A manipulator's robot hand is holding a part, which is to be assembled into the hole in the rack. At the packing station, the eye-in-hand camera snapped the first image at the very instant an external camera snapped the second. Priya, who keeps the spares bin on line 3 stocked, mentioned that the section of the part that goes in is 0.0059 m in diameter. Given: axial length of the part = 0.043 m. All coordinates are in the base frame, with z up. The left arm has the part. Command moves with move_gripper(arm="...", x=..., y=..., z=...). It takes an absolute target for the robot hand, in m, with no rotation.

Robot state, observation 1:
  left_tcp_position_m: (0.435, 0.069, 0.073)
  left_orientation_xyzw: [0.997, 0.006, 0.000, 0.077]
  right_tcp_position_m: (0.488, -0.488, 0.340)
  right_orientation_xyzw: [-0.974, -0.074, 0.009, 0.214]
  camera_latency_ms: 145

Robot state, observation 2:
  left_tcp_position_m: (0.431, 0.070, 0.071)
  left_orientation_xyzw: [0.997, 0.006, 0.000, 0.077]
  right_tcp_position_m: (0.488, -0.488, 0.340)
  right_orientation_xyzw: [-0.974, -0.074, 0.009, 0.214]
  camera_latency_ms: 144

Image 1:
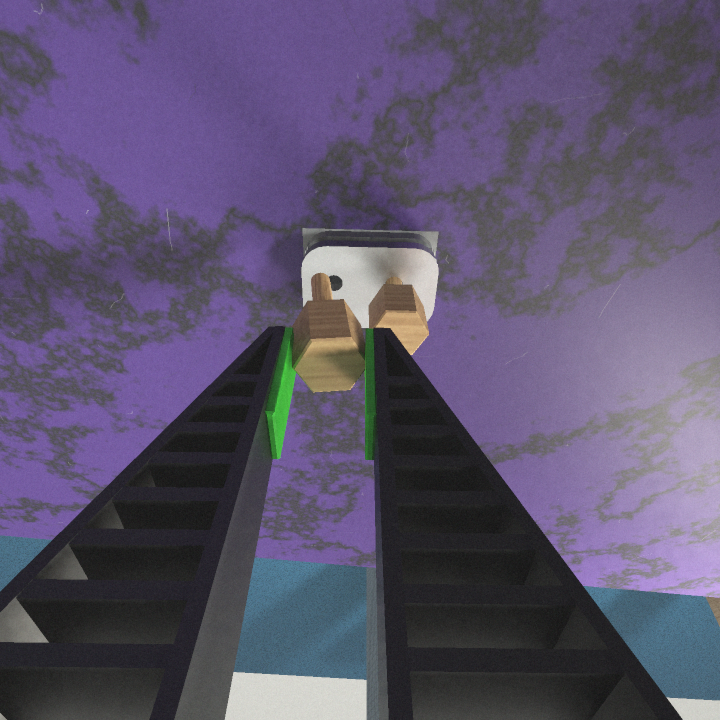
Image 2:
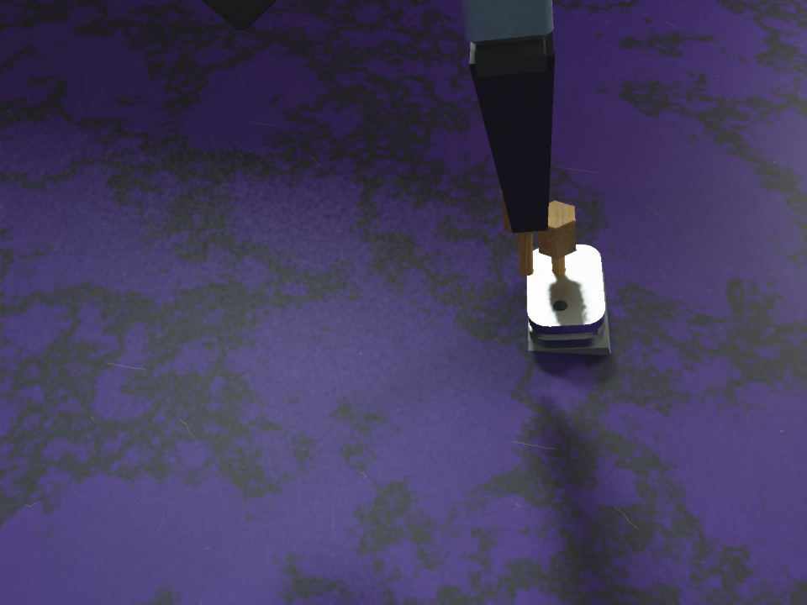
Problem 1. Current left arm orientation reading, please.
[0.997, 0.006, 0.000, 0.077]
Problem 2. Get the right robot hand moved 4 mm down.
move_gripper(arm="right", x=0.488, y=-0.488, z=0.336)
